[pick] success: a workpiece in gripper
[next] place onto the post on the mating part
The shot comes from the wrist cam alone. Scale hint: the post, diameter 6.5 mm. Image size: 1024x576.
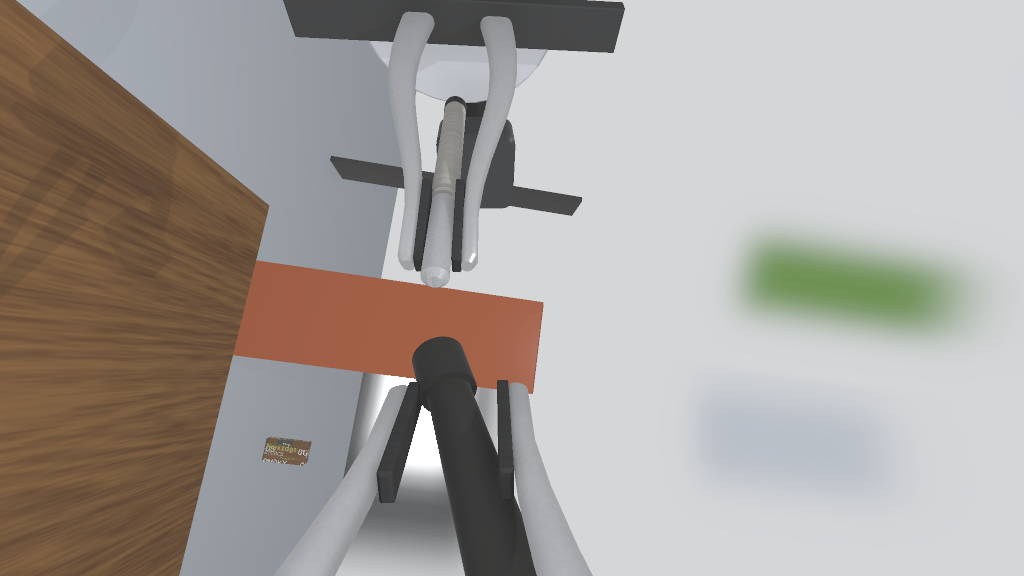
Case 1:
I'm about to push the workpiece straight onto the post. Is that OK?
Not yet. Tilt the workpiece's tail end 14.8° left and 13.9° away from the camera, pivoting on its leading end. Shift the workpiece 2.5 mm left and 10.6 mm towards the camera. Then guide it straight on.

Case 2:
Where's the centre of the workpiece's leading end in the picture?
(437, 356)

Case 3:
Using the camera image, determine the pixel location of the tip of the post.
(434, 282)

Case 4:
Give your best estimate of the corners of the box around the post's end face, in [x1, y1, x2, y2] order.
[426, 276, 442, 287]

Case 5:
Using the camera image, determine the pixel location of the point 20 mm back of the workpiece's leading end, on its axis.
(459, 427)

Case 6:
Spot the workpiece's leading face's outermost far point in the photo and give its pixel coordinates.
(437, 375)

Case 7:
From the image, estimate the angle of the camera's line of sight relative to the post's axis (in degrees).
44.8

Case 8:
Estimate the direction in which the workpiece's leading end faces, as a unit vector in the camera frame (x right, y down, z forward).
[-0.33, -0.53, 0.78]

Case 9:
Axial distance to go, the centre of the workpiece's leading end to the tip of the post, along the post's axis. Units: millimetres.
12.1 mm

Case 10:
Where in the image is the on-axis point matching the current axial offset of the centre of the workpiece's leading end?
(429, 324)

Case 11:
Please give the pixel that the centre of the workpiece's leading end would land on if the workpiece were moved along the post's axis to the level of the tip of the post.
(442, 314)
